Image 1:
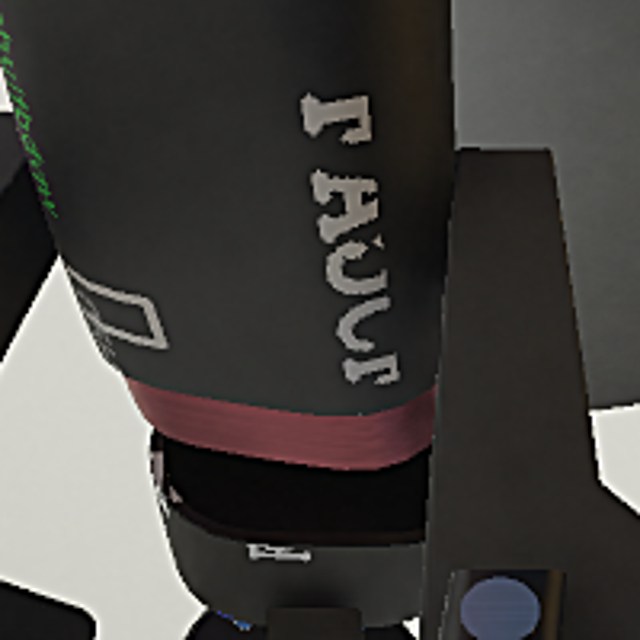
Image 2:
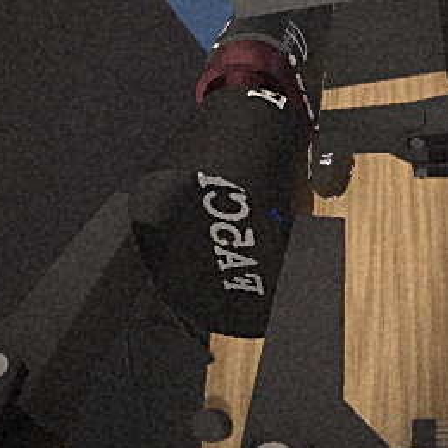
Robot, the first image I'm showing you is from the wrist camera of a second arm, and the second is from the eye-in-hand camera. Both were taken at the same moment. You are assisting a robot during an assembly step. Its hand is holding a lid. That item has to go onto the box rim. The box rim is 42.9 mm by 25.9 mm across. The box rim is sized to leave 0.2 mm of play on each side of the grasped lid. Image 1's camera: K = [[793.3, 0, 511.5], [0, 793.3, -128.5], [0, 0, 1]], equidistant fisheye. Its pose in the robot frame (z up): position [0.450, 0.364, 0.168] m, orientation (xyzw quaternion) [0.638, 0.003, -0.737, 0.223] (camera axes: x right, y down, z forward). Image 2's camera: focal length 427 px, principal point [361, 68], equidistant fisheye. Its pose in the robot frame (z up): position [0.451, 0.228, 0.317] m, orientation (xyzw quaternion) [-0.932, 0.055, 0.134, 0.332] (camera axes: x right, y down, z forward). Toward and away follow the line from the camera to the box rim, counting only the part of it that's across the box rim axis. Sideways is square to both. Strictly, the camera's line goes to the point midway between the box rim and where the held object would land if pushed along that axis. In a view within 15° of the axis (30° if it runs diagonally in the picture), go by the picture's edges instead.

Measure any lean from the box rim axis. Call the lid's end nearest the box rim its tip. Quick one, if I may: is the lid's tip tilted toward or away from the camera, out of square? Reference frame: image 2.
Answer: Away
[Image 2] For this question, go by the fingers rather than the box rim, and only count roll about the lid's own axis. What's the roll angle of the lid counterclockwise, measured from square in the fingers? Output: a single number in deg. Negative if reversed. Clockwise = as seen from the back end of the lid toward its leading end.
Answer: 0
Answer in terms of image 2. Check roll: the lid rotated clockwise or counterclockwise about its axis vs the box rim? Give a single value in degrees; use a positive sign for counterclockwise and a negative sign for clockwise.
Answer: -14
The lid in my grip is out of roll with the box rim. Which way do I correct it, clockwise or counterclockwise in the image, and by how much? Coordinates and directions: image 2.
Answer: Counterclockwise, by 14°.
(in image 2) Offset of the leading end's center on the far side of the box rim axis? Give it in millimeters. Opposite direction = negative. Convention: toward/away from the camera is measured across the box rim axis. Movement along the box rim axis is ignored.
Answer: +0.9
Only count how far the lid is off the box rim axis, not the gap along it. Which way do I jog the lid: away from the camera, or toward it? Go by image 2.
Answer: toward
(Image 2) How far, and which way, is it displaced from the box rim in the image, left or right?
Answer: 2.9 mm right
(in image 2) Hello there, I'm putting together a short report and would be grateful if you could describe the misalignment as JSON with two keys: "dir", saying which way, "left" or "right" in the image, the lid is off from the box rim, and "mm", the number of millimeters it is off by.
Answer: {"dir": "right", "mm": 2.9}
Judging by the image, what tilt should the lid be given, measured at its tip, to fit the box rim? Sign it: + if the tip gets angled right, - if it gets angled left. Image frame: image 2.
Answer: -6°
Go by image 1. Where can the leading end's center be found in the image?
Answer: [318, 454]
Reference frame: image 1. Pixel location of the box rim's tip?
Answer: [288, 382]
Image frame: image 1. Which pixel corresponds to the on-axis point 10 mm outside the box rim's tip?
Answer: [300, 425]
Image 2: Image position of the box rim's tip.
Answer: [253, 129]
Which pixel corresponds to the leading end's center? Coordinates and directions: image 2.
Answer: [253, 170]
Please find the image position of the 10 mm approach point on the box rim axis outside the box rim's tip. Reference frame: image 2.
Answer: [246, 153]
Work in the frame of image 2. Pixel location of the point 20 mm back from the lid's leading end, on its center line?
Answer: [231, 221]
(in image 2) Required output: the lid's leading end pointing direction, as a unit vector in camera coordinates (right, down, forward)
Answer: [0.03, -0.36, 0.93]
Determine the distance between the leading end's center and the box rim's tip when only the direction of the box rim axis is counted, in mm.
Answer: 14.3
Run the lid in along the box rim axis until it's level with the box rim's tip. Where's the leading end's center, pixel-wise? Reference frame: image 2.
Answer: [263, 134]
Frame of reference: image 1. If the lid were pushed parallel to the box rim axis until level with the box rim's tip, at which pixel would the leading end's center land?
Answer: [302, 395]
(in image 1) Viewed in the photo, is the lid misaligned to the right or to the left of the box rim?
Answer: Right
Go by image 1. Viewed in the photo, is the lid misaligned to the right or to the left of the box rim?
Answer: Right
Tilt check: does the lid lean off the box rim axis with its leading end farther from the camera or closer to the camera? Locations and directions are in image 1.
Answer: closer
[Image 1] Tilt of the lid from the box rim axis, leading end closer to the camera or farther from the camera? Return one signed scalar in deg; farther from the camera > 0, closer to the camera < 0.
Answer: -5
